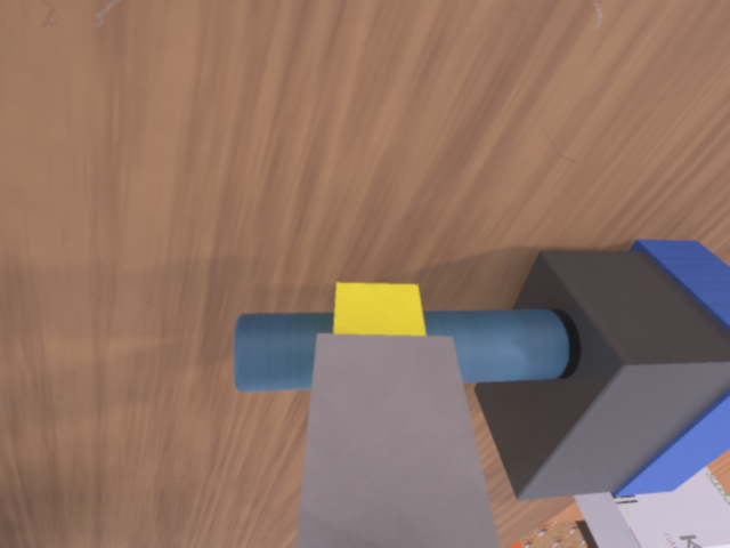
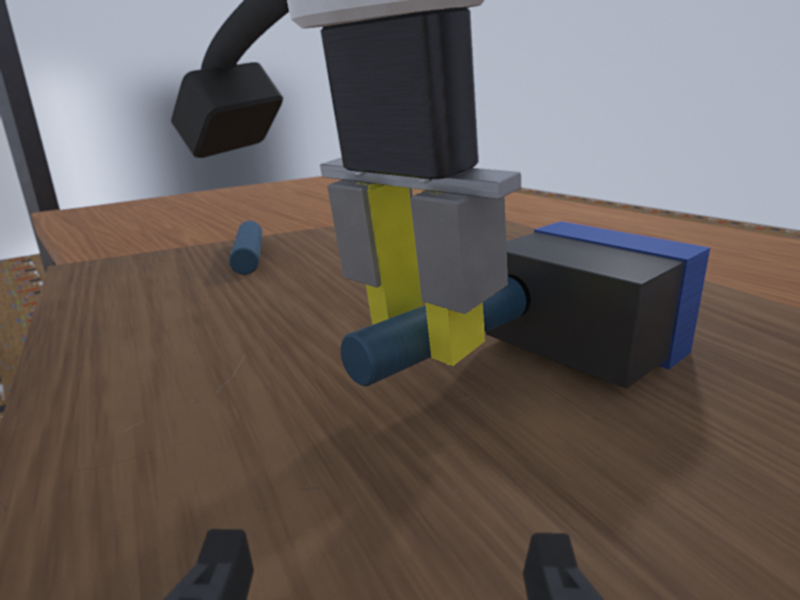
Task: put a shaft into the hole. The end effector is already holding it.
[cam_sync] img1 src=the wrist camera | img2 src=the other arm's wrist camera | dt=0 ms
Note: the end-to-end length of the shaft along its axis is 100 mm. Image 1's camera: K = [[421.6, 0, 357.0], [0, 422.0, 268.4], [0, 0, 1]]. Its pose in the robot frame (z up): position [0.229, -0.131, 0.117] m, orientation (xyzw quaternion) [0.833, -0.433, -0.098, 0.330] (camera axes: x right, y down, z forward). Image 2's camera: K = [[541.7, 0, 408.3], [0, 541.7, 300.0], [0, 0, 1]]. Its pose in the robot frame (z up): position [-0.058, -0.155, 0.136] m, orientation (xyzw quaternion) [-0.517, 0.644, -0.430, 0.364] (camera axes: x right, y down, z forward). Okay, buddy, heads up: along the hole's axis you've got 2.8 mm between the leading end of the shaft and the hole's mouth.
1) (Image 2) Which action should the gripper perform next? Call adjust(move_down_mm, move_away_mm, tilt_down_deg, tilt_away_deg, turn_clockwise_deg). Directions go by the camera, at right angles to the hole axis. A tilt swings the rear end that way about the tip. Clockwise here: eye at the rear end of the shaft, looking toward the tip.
adjust(-0.2, 0.0, 0, 0, 0)
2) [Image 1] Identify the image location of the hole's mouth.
(557, 343)
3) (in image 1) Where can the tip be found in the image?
(549, 343)
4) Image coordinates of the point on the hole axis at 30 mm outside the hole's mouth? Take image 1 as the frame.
(472, 345)
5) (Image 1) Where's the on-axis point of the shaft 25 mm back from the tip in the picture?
(478, 345)
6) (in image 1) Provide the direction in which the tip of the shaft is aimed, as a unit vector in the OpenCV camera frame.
[0.99, 0.00, 0.17]
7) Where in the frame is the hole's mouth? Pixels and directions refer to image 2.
(512, 295)
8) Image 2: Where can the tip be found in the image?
(509, 297)
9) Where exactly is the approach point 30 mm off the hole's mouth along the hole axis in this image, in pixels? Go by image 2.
(474, 311)
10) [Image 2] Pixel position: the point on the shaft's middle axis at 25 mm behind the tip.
(477, 310)
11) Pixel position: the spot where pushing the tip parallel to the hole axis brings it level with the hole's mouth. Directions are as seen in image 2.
(512, 295)
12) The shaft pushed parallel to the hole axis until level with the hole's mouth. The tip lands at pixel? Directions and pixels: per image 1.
(556, 343)
